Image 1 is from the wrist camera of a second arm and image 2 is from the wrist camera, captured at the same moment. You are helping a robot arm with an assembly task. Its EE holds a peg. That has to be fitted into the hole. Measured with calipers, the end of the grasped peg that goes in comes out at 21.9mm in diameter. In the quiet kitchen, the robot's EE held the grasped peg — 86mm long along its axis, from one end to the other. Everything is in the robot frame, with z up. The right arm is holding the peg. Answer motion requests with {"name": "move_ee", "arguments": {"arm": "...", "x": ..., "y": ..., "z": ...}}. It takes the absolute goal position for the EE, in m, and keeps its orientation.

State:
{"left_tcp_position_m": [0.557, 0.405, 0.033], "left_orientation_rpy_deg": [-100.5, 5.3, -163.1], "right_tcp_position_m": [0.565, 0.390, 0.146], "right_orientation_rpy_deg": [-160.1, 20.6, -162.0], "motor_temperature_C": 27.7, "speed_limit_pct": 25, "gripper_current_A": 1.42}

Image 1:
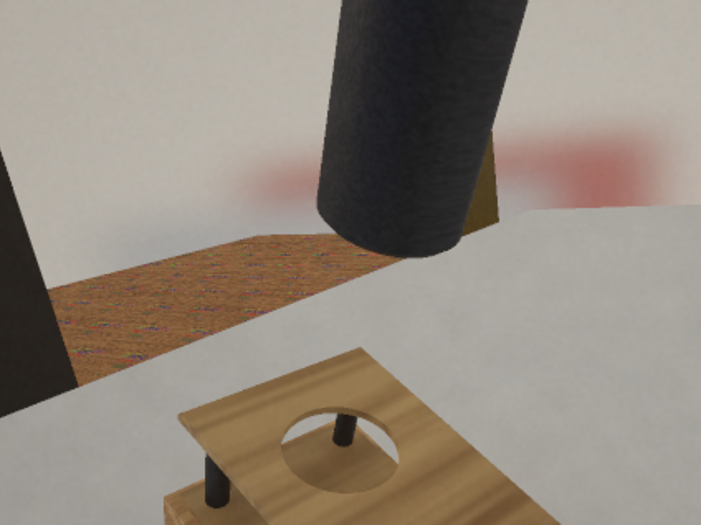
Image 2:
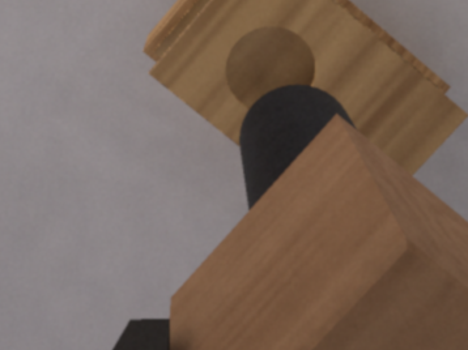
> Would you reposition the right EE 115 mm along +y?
{"name": "move_ee", "arguments": {"arm": "right", "x": 0.565, "y": 0.505, "z": 0.146}}
